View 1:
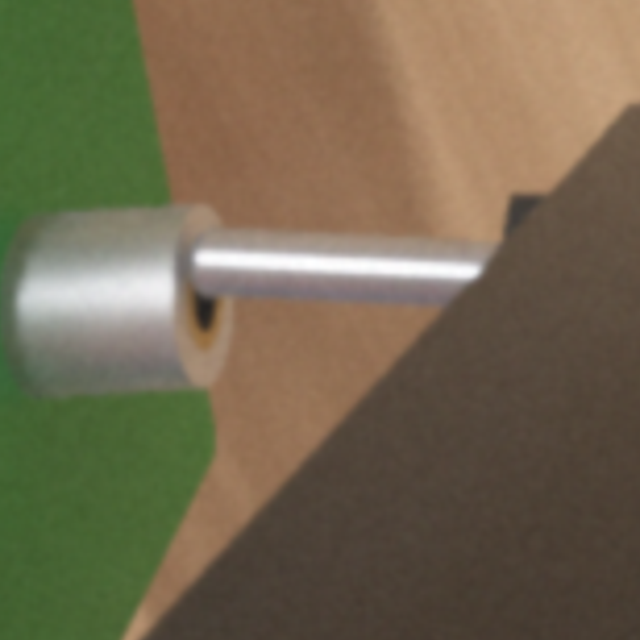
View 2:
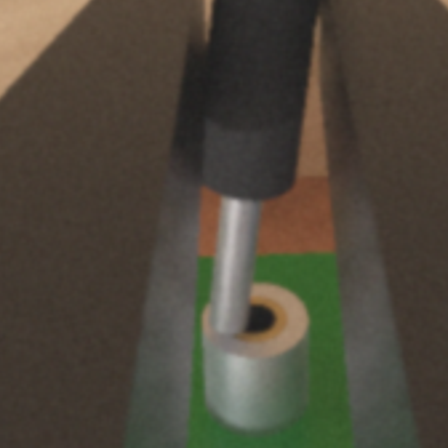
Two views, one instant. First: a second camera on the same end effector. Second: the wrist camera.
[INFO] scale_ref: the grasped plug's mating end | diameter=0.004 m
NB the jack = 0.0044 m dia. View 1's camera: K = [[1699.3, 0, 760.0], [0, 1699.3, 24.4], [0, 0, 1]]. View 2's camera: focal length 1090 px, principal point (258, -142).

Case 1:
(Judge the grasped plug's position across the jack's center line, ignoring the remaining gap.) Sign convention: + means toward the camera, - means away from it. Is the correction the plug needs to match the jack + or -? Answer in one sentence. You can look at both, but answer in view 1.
The correction is -.
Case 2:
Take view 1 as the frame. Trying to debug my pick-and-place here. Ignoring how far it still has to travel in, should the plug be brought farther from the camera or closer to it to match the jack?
Farther
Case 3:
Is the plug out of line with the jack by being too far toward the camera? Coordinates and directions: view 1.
Yes
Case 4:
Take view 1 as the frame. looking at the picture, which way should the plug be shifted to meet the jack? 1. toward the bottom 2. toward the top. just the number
1
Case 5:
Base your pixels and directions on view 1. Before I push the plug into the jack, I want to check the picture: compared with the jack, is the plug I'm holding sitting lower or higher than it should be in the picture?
higher
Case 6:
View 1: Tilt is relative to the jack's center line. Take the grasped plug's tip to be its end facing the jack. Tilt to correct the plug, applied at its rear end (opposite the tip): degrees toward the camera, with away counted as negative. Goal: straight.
3.5°
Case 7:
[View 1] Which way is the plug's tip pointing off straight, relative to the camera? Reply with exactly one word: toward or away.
toward
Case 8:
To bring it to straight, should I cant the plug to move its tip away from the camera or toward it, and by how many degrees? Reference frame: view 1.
Tip away from the camera, 3.5°
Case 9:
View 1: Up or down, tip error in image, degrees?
Up 6.2°
